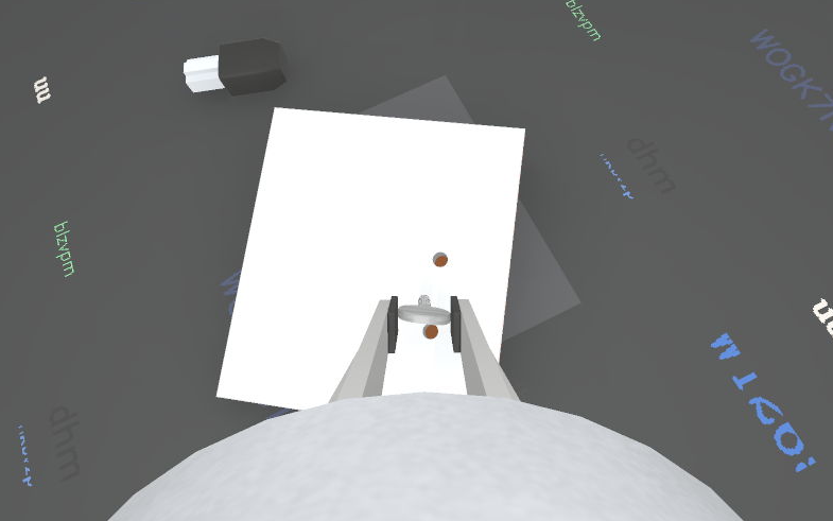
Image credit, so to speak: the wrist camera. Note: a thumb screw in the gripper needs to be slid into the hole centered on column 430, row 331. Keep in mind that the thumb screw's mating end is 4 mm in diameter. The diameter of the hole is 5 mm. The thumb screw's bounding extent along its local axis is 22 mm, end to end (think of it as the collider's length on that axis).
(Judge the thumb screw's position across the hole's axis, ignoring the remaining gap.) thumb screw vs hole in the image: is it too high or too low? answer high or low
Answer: high

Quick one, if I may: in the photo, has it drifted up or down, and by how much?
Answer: Up, 10 mm

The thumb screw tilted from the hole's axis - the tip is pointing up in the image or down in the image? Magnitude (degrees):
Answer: Up, 20 degrees

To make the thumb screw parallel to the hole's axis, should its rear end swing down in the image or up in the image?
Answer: Up

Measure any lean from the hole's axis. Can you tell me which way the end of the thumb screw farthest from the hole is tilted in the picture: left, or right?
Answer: Right
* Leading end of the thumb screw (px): (424, 300)
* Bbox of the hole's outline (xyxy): [422, 323, 438, 339]
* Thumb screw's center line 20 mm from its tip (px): (424, 318)
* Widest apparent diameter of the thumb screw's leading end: 12 px
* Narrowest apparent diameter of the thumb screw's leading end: 12 px
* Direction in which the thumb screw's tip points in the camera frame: [-0.02, -0.15, 0.99]
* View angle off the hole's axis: 7 degrees
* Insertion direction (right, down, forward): [0.11, 0.20, 0.97]

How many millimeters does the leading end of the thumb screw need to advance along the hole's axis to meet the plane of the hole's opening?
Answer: Unclear from nearly end-on: about 0 to 5 mm. A side view would help.
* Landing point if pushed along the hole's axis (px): (424, 300)
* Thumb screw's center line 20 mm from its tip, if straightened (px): (415, 293)
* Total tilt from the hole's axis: 21 degrees
